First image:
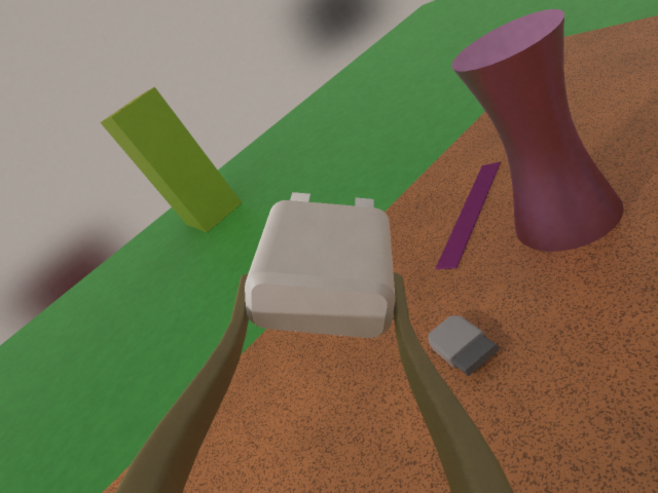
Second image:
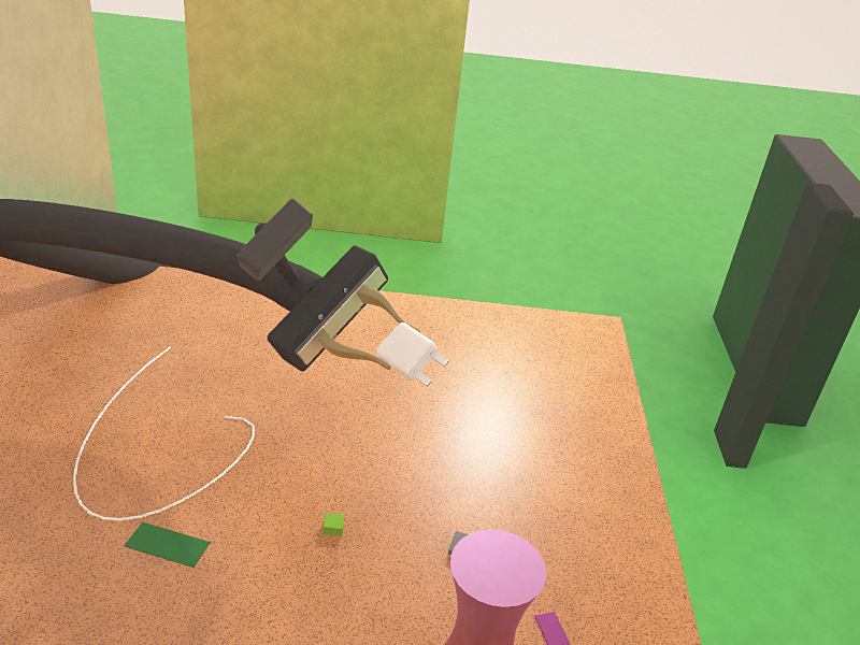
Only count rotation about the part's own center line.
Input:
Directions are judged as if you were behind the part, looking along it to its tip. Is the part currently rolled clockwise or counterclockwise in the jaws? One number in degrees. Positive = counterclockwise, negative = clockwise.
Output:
-4
